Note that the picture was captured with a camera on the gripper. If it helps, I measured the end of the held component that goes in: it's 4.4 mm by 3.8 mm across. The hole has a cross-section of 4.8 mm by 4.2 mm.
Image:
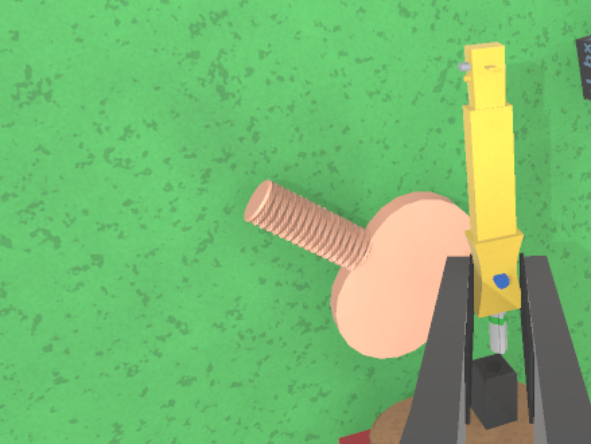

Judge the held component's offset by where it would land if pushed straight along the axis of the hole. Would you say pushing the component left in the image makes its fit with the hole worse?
No

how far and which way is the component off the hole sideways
1.4 mm right

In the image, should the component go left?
Yes

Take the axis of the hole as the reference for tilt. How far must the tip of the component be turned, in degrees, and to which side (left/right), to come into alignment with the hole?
2 degrees, left

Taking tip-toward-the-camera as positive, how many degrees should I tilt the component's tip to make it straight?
2 degrees

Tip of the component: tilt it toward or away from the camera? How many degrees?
Toward, 2°
